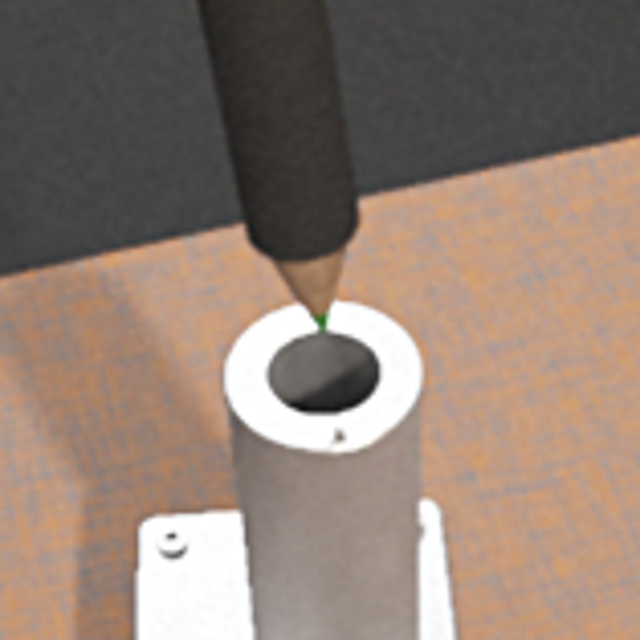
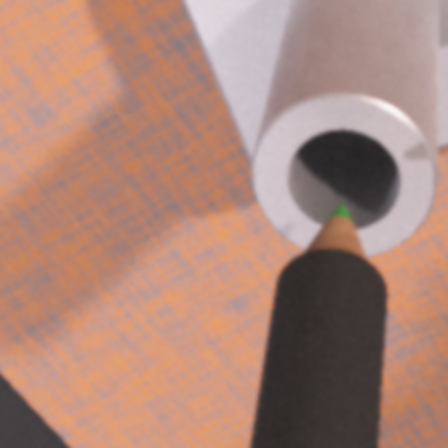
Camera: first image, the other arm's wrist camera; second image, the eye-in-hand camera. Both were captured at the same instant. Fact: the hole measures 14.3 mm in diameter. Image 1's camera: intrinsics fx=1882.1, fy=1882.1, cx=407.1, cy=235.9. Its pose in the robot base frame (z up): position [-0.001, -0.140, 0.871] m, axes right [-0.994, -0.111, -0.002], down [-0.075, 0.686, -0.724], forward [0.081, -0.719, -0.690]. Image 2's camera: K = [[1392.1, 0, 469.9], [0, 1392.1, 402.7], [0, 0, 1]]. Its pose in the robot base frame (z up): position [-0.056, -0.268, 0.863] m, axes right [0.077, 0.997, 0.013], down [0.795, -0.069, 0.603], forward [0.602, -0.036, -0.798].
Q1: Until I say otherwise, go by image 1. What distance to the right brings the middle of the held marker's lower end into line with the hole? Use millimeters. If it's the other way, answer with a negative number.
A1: -0.1

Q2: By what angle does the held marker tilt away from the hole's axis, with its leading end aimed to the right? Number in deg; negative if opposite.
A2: 6

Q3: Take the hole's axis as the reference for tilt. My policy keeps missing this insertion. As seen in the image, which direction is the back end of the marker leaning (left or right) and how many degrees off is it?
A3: Left, 6 degrees

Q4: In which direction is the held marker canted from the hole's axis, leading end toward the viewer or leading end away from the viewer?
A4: toward

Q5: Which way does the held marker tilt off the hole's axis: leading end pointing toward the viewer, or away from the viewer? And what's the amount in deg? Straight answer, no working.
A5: 2 degrees toward
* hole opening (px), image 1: (323,372)
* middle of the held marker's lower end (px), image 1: (322,329)
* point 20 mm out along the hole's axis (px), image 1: (317,250)
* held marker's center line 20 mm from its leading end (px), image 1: (298,198)
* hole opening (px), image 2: (344,181)
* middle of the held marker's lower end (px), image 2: (341,209)
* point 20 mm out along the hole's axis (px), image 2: (333,264)
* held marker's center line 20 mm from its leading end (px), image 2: (329,314)
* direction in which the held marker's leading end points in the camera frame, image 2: [0.00, -0.68, 0.73]
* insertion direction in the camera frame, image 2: [-0.01, -0.60, 0.80]
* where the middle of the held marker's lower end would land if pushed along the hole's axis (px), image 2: (344,179)
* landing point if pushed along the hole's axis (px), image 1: (325,373)
